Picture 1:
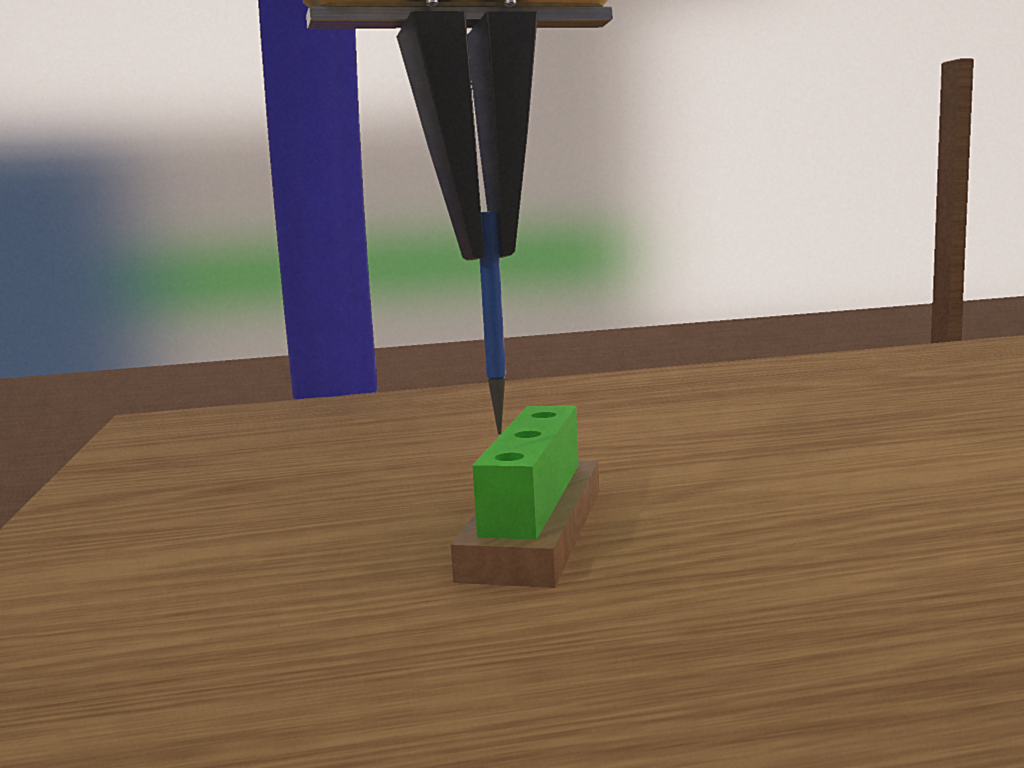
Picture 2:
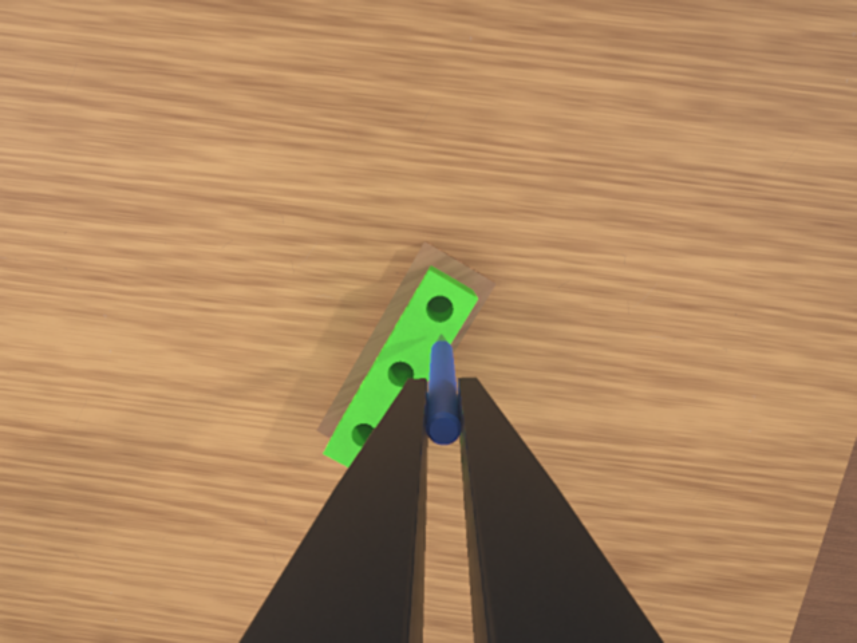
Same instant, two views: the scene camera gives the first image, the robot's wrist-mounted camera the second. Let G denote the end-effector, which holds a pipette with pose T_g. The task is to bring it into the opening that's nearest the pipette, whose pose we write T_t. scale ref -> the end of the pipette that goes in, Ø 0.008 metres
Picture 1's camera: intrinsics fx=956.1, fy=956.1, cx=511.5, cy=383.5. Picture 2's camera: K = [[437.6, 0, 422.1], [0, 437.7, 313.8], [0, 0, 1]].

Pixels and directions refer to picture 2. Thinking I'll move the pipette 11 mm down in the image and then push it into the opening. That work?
No. That move goes the wrong way. Shift the pipette 11 mm up in the image. Then push it straight in.
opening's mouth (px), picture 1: x=509, y=456
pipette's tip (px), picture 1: x=499, y=434
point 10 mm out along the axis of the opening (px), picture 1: x=508, y=435
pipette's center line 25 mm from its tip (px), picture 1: x=496, y=380
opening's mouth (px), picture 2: x=439, y=309
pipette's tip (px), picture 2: x=441, y=335
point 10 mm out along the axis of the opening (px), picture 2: x=439, y=312
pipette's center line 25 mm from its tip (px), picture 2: x=441, y=349
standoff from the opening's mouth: 8 mm
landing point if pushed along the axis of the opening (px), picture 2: x=441, y=331
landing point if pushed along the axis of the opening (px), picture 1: x=500, y=450
